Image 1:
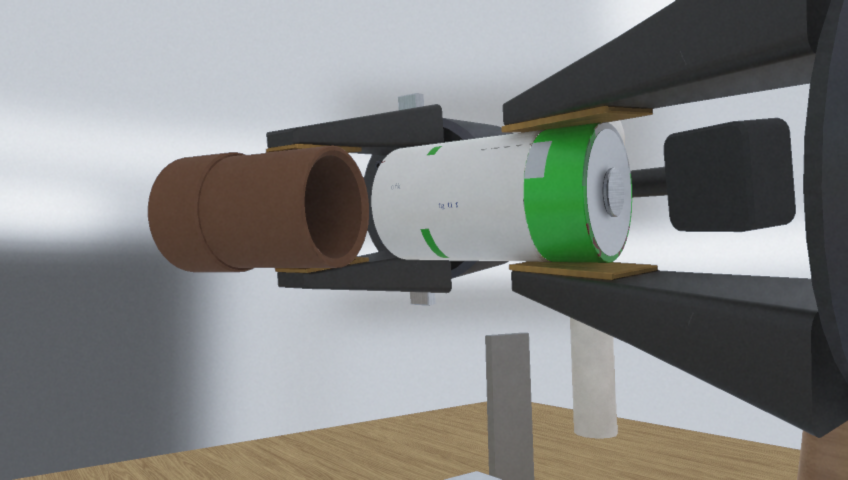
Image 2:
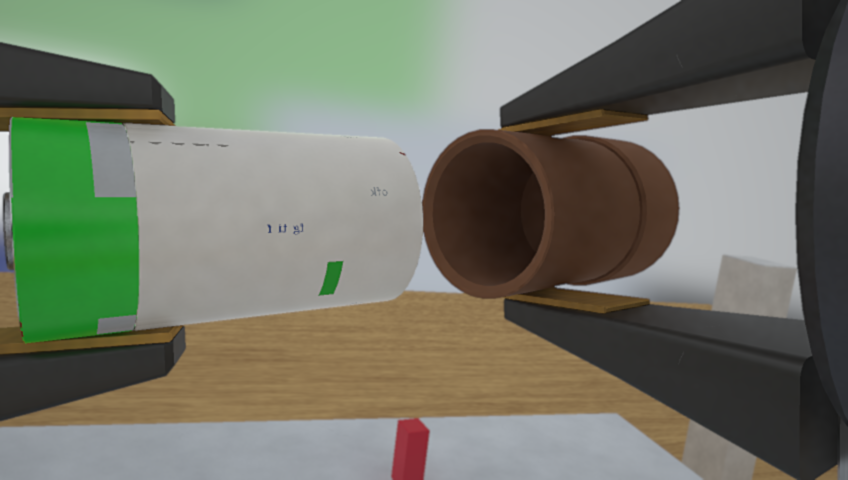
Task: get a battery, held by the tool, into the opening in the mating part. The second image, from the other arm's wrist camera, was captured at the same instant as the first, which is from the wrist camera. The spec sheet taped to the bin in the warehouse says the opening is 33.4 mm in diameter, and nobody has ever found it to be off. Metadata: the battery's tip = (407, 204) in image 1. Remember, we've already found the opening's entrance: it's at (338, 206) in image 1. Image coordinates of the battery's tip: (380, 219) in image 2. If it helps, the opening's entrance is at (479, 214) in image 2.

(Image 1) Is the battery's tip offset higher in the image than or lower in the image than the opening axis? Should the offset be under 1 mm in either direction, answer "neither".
neither
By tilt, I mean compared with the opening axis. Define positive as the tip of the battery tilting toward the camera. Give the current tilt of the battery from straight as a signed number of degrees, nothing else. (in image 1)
-12
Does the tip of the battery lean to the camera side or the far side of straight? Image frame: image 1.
It leans to the far side, by 12°.
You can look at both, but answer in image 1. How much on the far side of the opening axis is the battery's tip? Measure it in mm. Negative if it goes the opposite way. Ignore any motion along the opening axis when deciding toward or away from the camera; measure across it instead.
-4
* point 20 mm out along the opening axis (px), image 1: (393, 203)
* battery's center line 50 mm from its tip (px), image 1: (566, 195)
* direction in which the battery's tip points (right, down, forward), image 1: [-0.80, 0.01, 0.60]
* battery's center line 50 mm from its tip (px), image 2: (101, 228)
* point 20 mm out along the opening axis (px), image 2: (418, 217)
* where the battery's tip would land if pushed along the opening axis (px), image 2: (467, 216)
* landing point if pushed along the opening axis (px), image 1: (332, 208)
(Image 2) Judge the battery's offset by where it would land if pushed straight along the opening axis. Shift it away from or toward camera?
Toward
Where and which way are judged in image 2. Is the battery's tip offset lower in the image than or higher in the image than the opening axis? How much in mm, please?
0 mm
